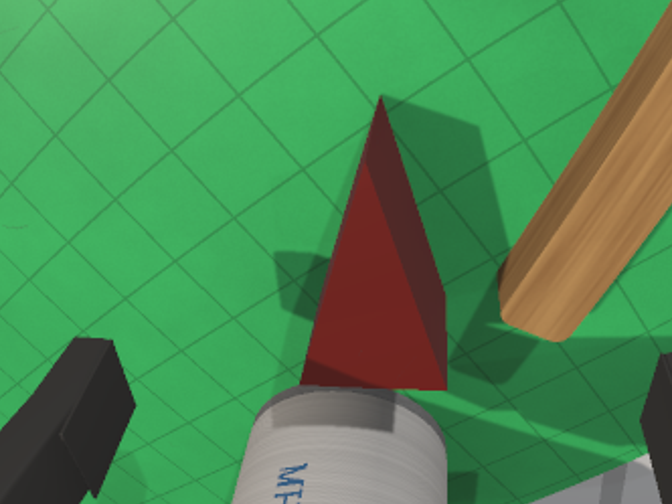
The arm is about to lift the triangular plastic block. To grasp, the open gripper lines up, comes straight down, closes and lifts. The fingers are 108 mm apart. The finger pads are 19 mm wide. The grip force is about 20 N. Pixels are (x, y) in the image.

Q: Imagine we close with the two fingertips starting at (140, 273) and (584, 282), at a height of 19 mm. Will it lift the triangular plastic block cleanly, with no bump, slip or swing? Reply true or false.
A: true
